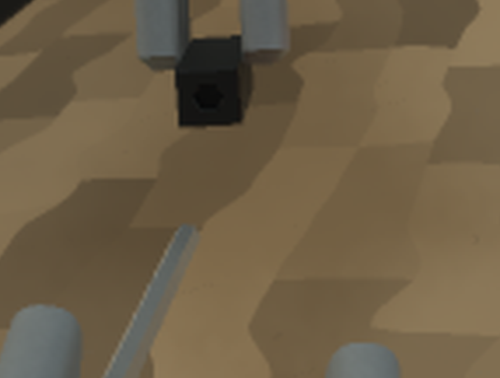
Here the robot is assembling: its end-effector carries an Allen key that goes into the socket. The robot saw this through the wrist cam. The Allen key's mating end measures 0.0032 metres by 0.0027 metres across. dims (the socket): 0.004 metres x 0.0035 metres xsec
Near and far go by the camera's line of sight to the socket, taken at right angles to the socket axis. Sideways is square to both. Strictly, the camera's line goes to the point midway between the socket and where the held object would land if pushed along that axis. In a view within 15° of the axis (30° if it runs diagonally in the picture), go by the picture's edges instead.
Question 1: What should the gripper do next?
Tilt the Allen key's rear end 2° right, pivoting on its leading end. Roll it 10° counterclockwise, as seen from its rear end. Move the Allen key 4 mm left and 10 mm to the near side. Then guide it straight in.
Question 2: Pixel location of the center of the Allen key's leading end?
(187, 235)
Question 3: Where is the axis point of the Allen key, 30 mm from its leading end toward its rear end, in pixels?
(140, 335)
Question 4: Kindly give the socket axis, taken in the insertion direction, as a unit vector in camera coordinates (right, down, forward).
[0.03, -0.10, 0.99]
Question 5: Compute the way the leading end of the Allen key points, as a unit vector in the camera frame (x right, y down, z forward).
[0.08, -0.12, 0.99]
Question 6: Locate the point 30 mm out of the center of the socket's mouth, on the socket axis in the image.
(183, 155)
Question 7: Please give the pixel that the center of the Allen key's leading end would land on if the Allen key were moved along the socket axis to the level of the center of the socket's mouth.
(208, 176)
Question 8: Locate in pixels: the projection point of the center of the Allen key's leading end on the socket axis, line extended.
(187, 146)
